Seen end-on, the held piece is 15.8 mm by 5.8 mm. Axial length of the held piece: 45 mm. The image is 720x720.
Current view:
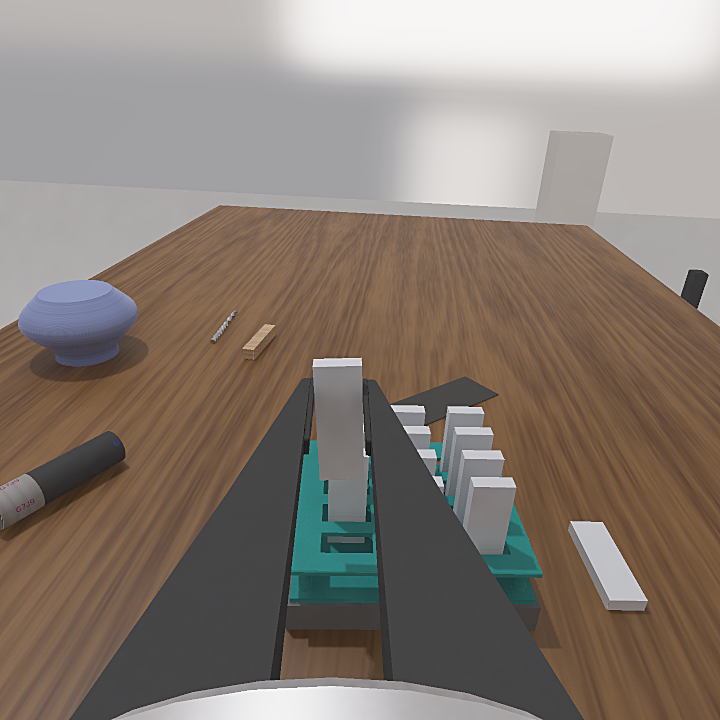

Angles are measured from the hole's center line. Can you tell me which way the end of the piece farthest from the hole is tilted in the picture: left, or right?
Left
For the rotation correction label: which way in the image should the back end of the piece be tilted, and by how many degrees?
Right, 3°
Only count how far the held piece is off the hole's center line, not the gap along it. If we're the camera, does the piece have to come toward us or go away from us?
away from us
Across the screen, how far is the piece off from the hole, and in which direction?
2.7 mm to the left
